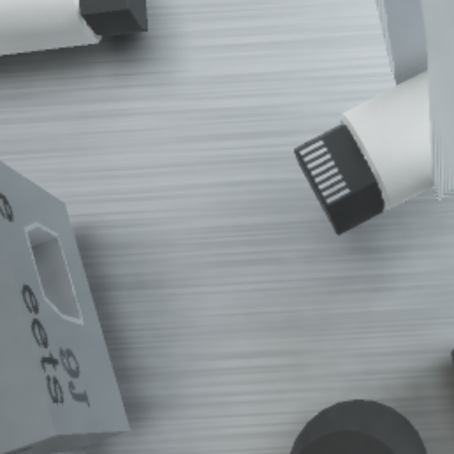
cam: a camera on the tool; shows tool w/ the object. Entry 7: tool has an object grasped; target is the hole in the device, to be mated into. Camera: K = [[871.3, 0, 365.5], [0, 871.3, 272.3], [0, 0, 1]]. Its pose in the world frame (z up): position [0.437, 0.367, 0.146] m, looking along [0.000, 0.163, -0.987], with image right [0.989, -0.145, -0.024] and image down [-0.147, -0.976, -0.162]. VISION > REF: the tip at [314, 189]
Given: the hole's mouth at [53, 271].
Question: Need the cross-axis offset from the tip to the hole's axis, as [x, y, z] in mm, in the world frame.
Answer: [-0.1, 0.8, 0.1]
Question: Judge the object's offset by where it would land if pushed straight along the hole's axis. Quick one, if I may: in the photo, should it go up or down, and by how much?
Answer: Up, 0.8 mm
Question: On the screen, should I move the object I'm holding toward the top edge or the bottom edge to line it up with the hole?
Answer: top
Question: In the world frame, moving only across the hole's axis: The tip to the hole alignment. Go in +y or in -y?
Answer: +y
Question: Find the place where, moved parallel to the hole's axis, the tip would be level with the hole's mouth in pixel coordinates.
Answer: [54, 276]
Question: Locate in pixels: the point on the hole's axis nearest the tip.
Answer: [312, 184]
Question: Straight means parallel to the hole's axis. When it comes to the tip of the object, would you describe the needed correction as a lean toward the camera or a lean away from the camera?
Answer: Away
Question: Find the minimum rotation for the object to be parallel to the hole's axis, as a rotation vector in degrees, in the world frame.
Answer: [0, 0, -9]
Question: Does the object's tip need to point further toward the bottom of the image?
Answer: No
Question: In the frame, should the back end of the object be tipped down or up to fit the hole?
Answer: down
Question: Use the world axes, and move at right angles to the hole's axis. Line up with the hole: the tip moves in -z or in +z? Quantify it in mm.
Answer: +z, 0.1 mm
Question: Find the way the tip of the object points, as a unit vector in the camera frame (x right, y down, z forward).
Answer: [-0.88, 0.47, -0.05]
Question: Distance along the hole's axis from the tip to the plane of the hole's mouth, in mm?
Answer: 39.9 mm
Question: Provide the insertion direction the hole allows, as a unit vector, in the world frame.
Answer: [-0.98, -0.18, 0.00]
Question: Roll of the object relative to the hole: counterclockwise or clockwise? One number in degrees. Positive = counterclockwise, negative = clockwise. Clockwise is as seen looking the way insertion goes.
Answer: +1.0
